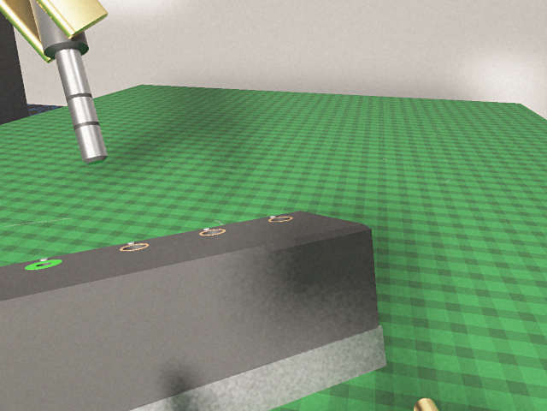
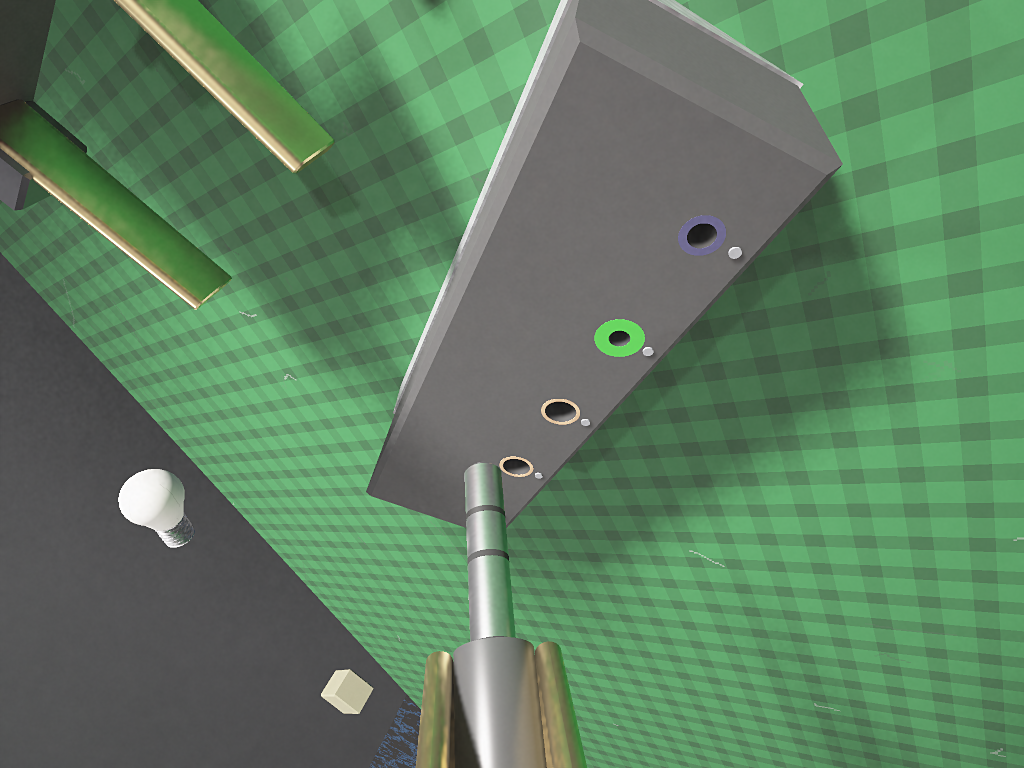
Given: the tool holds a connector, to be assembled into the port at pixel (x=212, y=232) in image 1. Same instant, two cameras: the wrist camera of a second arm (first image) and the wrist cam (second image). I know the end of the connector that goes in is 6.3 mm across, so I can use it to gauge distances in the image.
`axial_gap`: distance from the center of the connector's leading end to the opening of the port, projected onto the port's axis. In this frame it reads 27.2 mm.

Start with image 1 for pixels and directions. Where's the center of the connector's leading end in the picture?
(96, 162)

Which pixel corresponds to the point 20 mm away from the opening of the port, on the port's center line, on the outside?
(205, 171)

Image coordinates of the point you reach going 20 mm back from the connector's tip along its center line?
(76, 88)

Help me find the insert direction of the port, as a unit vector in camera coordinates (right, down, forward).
[0.10, 0.99, 0.13]

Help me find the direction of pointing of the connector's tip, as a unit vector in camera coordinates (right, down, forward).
[0.26, 0.96, -0.03]

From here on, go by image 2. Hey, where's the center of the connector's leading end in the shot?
(482, 469)

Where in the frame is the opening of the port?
(516, 466)

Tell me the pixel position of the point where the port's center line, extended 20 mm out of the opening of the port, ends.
(504, 538)

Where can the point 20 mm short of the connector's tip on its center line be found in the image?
(489, 580)

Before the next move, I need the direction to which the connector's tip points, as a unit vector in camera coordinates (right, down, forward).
[-0.09, -0.73, 0.68]

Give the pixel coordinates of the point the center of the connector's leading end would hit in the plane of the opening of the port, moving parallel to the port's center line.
(505, 360)

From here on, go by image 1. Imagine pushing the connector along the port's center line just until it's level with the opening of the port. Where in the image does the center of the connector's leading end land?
(112, 264)

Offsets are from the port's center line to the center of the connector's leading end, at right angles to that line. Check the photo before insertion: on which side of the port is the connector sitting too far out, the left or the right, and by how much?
The left, 29.7 mm

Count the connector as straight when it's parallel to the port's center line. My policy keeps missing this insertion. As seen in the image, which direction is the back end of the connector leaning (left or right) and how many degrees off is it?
Left, 7 degrees

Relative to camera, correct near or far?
Far

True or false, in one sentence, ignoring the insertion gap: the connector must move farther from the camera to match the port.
True, it must move farther from the camera.

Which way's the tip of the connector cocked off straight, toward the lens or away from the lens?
Toward

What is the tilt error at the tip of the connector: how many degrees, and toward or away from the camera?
11° toward the camera
